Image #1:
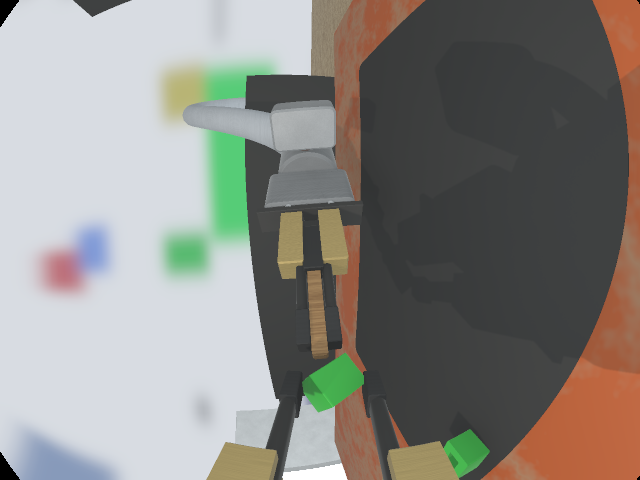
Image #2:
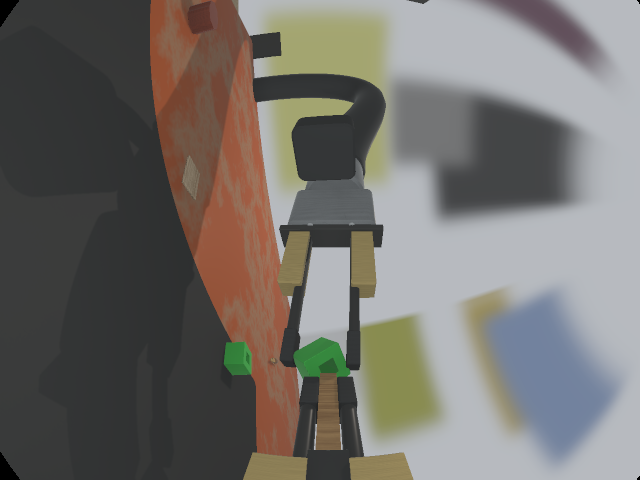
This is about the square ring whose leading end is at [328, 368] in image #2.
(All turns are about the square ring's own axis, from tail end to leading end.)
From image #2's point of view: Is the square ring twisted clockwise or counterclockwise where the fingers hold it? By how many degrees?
Counterclockwise, 25°
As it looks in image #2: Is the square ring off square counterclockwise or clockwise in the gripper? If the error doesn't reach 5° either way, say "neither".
Counterclockwise
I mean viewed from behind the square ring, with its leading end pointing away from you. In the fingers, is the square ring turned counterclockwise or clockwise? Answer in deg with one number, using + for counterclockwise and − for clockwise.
-25
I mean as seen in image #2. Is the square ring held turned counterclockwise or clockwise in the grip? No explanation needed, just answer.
Counterclockwise
